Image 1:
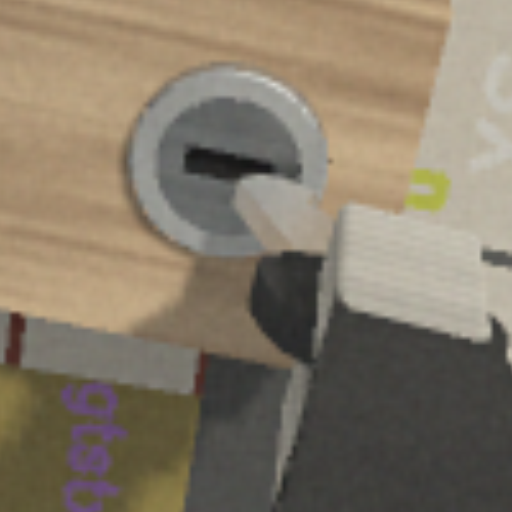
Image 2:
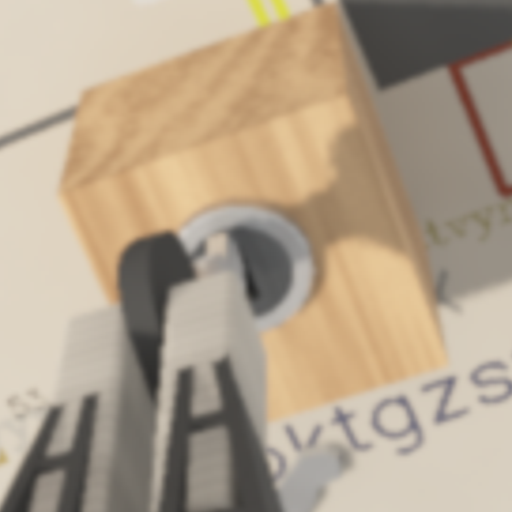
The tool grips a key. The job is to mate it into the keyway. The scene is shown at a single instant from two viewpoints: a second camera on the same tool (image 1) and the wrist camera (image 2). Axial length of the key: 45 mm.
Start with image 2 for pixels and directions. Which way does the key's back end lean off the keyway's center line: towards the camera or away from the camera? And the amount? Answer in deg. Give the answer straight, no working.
Towards, 15°

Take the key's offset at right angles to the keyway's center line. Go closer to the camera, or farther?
Farther.

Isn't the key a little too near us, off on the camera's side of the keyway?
Yes

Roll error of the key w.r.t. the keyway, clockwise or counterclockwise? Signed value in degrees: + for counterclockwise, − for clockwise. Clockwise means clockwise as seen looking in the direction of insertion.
-2

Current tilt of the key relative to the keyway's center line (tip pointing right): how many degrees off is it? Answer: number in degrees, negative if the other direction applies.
11
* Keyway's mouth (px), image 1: [228, 167]
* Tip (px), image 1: [269, 188]
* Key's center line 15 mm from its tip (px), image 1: [311, 240]
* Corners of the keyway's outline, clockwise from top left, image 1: [187, 144], [274, 163], [268, 190], [181, 171]
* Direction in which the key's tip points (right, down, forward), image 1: [-0.31, -0.40, 0.86]
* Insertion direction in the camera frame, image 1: [0.00, -0.43, 0.90]
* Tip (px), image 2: [229, 257]
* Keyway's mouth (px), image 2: [240, 274]
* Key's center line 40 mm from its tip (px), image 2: [161, 337]
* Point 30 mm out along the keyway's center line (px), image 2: [238, 392]
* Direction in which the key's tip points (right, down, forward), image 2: [0.16, -0.24, 0.96]
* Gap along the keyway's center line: 3.0 mm
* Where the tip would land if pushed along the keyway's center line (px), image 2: [230, 246]
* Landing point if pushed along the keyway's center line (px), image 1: [270, 178]

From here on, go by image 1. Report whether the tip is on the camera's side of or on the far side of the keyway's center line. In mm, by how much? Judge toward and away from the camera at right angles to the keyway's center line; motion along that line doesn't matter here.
Far side, 0.4 mm

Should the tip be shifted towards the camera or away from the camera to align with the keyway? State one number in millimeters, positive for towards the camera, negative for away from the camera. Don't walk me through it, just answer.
0.4
